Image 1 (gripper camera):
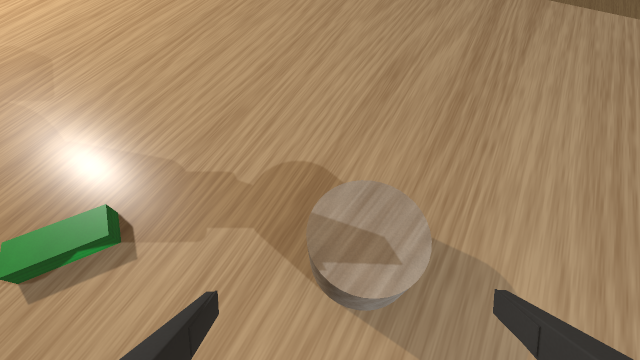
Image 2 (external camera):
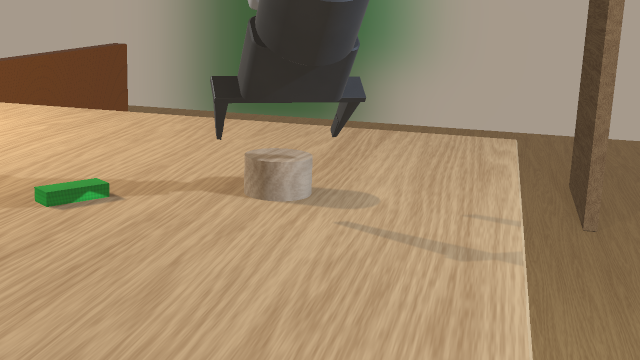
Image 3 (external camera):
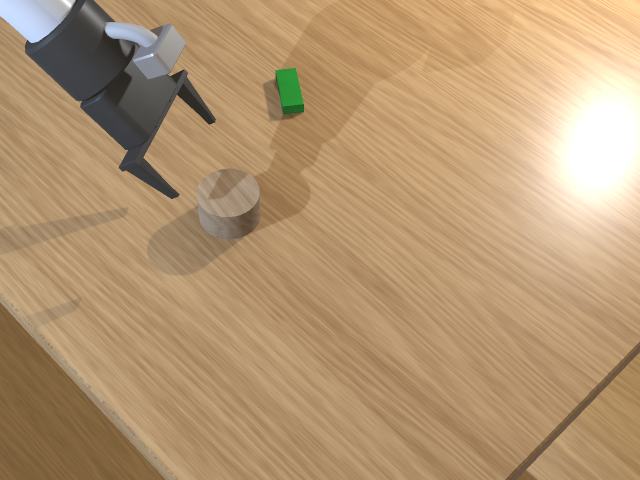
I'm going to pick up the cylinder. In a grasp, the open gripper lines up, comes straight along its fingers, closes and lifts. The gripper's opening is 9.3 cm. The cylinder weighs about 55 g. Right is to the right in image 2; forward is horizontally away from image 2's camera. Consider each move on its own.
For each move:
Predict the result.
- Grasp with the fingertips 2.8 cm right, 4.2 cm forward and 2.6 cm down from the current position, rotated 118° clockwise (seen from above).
It slips out as the fingers close.
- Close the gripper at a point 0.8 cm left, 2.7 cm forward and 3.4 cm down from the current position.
It's held firmly, and lifts cleanly.
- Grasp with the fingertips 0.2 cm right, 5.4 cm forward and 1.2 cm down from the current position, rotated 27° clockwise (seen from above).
The fingers miss it, and close on air.
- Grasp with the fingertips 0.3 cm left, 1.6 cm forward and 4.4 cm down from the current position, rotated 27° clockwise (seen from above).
It slips out as the fingers close.
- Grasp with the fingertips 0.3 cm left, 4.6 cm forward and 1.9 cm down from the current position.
The fingers miss it, and close on air.
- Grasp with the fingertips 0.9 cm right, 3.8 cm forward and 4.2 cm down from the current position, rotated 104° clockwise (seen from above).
It's held firmly, and lifts cleanly.
